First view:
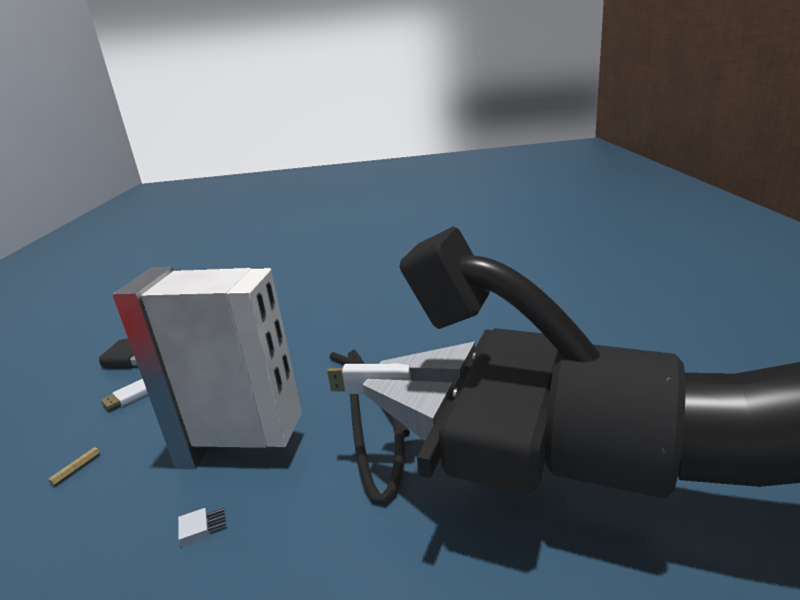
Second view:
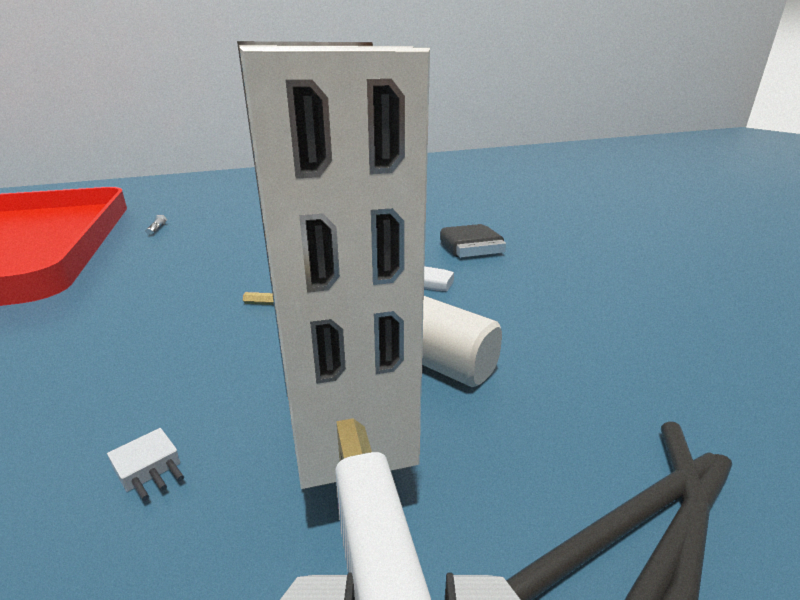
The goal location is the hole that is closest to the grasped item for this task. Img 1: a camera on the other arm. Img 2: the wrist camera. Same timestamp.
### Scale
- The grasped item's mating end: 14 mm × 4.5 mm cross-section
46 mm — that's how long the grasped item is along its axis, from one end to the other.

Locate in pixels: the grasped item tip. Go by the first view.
[329, 379]
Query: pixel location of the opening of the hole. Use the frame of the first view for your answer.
[278, 379]
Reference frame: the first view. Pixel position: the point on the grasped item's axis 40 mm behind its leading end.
[399, 378]
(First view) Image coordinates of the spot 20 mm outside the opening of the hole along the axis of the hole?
[311, 379]
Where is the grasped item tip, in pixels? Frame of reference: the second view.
[352, 450]
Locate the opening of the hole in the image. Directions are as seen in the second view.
[329, 351]
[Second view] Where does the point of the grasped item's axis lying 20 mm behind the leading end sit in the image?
[378, 561]
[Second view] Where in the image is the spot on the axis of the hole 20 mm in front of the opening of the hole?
[342, 409]
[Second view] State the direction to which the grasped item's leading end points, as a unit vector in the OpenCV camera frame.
[-0.26, -0.44, 0.86]
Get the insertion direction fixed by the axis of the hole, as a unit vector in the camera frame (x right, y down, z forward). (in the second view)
[-0.26, -0.44, 0.86]
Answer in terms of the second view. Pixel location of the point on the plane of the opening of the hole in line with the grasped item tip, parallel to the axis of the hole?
[328, 351]
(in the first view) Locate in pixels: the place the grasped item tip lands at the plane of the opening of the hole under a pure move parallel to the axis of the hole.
[278, 379]
